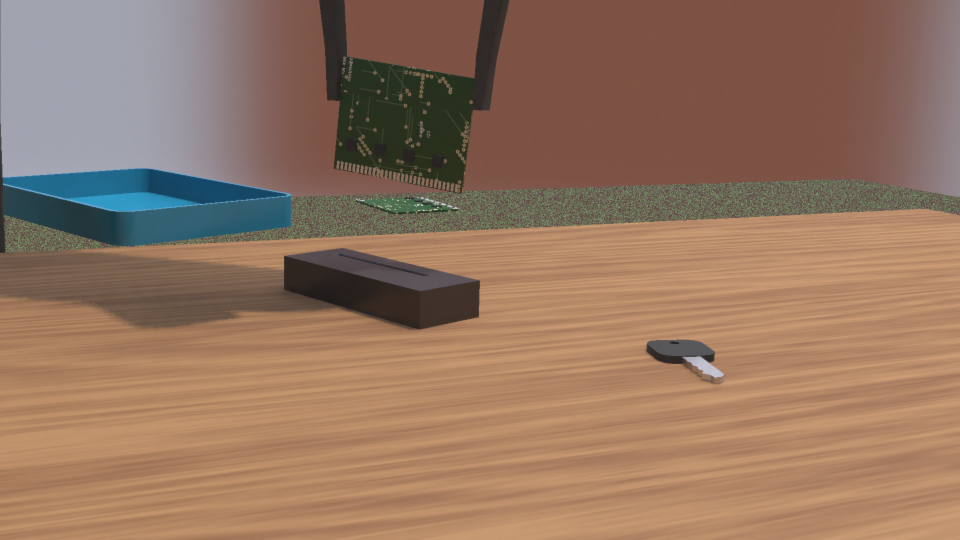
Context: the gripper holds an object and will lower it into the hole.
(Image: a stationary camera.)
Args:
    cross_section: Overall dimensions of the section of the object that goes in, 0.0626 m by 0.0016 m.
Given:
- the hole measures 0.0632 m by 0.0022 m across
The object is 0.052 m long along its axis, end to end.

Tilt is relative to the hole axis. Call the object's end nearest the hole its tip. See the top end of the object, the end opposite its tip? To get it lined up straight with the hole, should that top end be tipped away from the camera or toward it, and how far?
Away from the camera, 6 degrees.
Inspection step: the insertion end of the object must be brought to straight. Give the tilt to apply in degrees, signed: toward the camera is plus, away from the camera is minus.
6°
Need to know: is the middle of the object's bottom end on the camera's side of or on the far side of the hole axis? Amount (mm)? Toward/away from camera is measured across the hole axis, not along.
Hard to tell from this view: somewhere between 0.0 mm and 10.0 mm to the far side. I'd look again from closer, or from another side.
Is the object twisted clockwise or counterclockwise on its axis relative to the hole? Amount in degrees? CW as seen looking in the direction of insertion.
counterclockwise, 28 deg
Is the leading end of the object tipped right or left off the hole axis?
left
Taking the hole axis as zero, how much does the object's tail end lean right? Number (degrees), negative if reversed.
5
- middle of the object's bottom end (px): [397, 180]
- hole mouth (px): [379, 264]
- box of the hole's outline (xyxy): [335, 253, 427, 275]
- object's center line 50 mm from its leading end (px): [409, 70]
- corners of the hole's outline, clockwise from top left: [335, 254], [339, 253], [427, 275], [423, 275]
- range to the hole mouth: 52.3 cm
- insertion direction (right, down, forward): [-0.03, 0.98, 0.20]
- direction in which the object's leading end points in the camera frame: [-0.13, 0.95, 0.29]
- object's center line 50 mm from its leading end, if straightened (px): [398, 69]
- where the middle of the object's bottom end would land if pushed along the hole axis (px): [395, 262]
